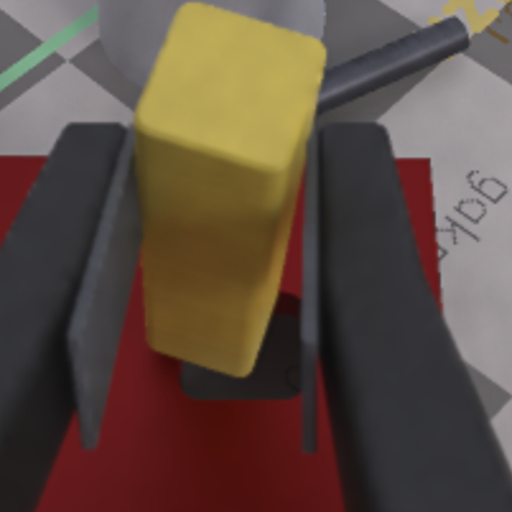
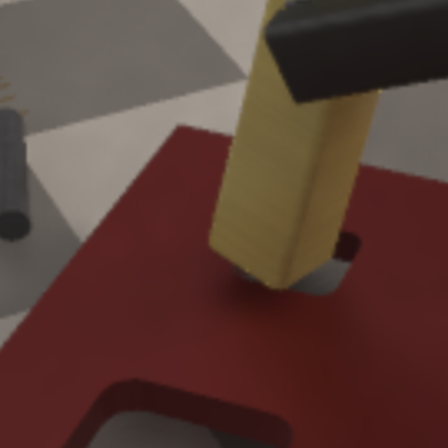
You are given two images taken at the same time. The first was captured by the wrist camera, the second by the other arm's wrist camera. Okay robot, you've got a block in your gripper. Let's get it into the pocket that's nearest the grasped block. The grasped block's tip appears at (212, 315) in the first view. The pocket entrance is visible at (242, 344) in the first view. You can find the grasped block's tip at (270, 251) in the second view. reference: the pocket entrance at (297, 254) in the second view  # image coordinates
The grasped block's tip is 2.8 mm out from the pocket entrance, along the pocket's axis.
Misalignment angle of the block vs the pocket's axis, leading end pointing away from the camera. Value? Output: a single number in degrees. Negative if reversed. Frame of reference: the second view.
0.3
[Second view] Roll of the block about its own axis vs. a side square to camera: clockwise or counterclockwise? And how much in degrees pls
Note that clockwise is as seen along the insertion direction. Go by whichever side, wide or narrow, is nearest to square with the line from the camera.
clockwise, 29.2°
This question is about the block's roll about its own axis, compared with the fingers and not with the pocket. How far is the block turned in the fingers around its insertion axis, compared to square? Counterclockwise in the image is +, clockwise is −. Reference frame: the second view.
-16.5°
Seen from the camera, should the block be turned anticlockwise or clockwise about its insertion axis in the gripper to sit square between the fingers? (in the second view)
Anticlockwise
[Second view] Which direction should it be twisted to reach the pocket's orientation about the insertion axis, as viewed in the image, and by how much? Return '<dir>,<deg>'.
counterclockwise,16.8
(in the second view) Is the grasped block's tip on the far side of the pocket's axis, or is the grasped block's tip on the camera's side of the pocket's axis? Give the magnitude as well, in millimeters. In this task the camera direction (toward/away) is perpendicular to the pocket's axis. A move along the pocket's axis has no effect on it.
camera's side, 2.8 mm
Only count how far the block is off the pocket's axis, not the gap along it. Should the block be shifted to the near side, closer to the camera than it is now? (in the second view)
No
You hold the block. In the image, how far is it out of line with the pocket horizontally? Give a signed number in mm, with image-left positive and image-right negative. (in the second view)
+4.4 mm
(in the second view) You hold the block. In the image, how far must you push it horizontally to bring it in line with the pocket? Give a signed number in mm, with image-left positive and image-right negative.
-4.4 mm
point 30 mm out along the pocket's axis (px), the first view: (237, 223)
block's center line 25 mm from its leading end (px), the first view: (217, 249)
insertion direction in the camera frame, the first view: [-0.02, 0.66, 0.75]
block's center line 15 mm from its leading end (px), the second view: (290, 175)
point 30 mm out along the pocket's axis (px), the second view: (298, 95)
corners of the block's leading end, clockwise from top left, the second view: (207, 244), (262, 212), (331, 257), (277, 292)
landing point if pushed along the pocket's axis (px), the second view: (270, 265)
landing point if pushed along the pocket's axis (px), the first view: (213, 325)
